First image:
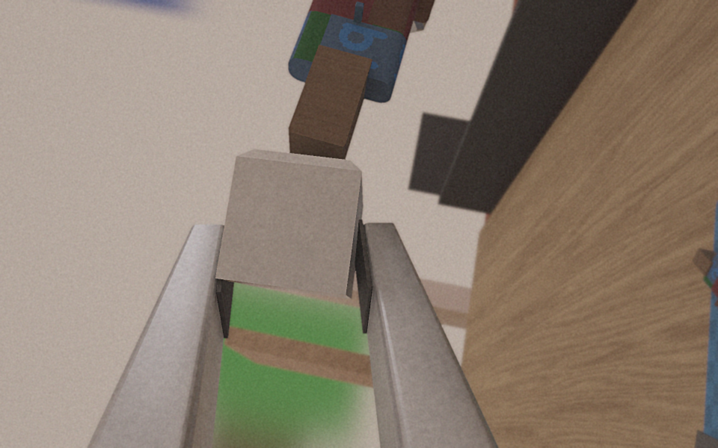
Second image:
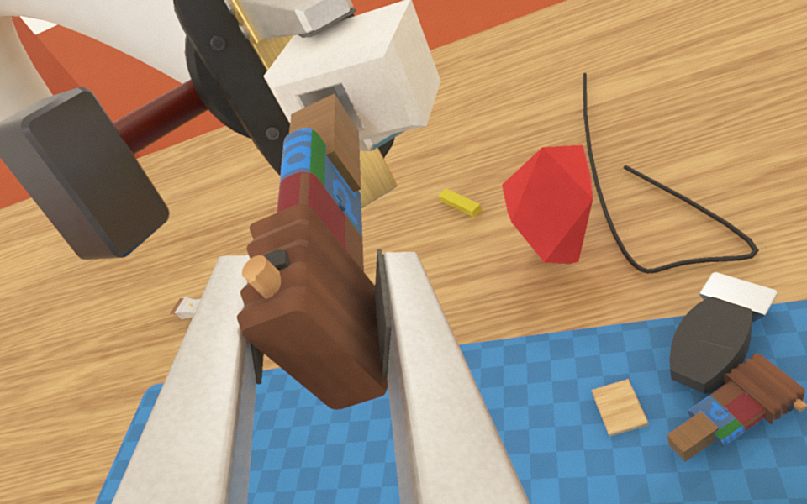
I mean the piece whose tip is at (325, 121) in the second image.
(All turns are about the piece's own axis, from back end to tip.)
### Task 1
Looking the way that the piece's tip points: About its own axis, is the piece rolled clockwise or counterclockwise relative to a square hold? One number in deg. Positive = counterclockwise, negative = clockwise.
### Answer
29.9

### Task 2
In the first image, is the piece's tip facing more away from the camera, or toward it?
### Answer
toward

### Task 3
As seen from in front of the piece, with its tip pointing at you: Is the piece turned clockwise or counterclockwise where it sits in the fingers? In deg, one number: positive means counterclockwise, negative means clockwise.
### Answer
-29.9

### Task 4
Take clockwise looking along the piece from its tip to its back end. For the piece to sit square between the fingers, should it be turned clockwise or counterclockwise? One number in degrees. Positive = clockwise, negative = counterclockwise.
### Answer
-29.9

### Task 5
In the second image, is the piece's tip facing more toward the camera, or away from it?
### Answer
away

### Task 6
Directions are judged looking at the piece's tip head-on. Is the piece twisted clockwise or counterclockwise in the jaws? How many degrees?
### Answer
29.9° clockwise
